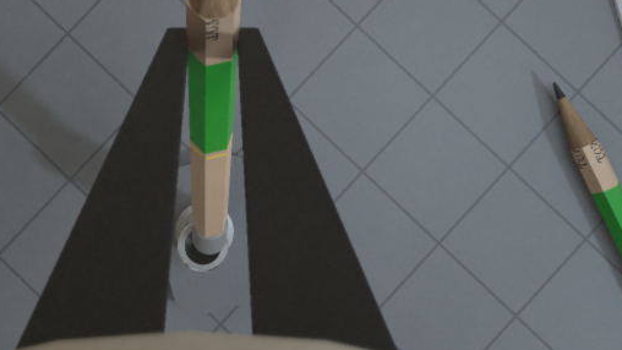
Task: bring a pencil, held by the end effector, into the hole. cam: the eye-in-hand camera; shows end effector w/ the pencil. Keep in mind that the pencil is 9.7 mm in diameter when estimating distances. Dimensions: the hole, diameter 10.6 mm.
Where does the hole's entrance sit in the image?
(202, 246)

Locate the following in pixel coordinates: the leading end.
(209, 238)

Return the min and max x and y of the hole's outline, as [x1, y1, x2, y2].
[184, 227, 221, 264]

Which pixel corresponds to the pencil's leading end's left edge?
(195, 238)

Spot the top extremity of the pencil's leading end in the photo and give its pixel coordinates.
(209, 225)

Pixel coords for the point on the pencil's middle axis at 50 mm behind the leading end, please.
(210, 171)

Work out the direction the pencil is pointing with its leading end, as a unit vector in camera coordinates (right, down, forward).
[-0.01, 0.51, 0.86]

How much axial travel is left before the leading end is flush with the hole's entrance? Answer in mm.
Hard to tell when looking along the axis: about 0 to 12 mm. A side view would help.

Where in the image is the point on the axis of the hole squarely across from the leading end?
(202, 248)

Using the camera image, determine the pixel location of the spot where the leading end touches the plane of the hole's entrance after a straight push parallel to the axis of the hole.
(209, 237)

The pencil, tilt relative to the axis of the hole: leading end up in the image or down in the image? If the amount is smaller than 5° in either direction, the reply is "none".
down

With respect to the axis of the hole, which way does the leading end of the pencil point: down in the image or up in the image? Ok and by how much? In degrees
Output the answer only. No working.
down, 27°

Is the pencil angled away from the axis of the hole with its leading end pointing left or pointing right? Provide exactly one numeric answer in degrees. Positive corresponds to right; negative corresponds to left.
-1

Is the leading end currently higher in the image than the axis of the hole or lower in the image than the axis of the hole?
higher

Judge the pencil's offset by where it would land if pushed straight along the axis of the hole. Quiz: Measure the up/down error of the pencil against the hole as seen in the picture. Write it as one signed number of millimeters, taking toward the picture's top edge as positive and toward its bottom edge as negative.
+2.6 mm
